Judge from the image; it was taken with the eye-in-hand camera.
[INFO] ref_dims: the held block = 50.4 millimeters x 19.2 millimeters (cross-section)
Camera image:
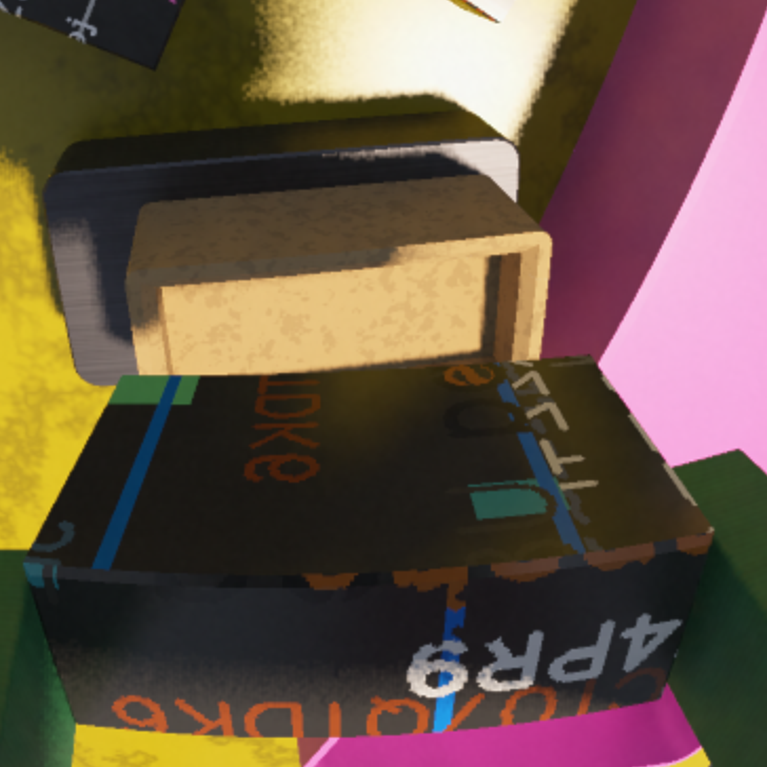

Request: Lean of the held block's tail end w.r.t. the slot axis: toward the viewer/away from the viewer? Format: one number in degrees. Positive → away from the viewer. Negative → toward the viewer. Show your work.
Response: If it were straight, the held block would be seen about 41° from end-on
It's seen about 32° from end-on
Its tail end leans 41 - 32 = 9° toward the viewer, so its leading end points away from the viewer
Final answer: -9
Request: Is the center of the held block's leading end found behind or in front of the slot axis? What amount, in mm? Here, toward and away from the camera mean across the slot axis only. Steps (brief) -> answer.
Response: Leading end at x=359, y=444, slot at x=348, y=347
Gap along the axis ≈ 32.0 mm
Pushed straight in, it lands at x=319, y=306
Its miss has a component of 48.3 px toward the viewer
Scale that way ≈ 5.7 px/mm
Offset = 48.3 / 5.7 = 8.5 mm
Final answer: In front, 8.5 mm
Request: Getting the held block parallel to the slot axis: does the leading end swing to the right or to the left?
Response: Left
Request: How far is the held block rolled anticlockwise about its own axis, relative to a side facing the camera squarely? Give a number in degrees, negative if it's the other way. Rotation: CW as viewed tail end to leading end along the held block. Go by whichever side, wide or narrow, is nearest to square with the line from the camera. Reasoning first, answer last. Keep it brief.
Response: Across its leading end, its midline runs from x=140, y=447 to x=574, y=428
Square to the camera, that would run from x=141, y=456 to x=575, y=419
So it's rolled about 3° clockwise
Final answer: -3
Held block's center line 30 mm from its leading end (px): x=372, y=641
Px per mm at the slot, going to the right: 6.7
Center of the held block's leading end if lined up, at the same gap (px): x=393, y=490
